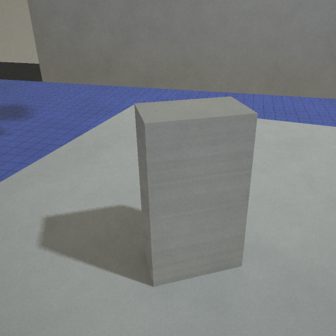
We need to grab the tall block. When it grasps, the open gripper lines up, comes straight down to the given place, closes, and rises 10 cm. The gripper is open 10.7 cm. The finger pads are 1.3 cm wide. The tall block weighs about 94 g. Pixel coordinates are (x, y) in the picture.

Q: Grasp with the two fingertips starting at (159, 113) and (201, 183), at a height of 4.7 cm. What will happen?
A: A finger hits the tall block on the way in.
